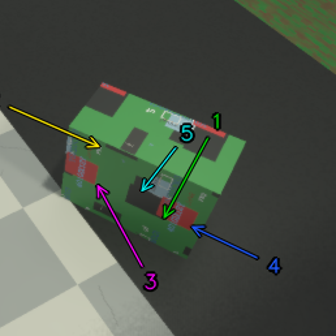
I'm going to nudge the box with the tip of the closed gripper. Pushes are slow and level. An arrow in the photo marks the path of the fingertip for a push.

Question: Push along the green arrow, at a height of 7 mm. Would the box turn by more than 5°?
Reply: Yes
